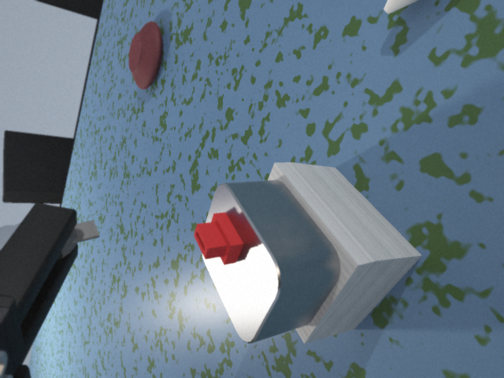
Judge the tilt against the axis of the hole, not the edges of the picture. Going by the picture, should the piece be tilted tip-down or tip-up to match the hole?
tip-down
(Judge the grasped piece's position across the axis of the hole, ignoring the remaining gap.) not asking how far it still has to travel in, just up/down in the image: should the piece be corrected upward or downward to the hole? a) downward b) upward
a
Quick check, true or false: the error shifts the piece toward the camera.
False
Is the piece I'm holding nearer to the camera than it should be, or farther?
It's farther than it should be.
